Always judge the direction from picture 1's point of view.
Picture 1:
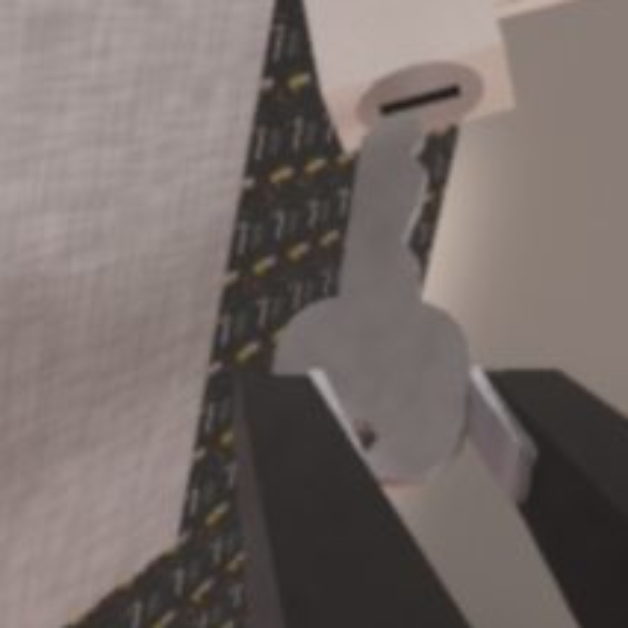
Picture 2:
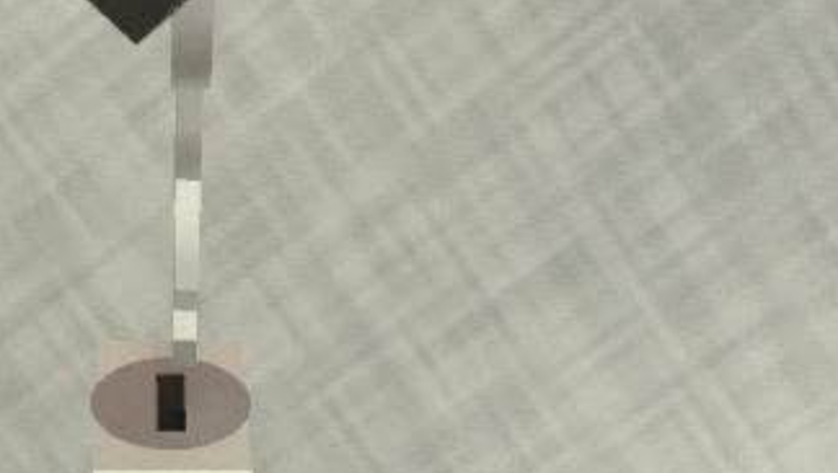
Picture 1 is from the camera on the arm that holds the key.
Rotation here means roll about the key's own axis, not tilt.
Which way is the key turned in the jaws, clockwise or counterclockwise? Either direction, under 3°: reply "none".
counterclockwise
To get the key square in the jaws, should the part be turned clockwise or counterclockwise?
clockwise
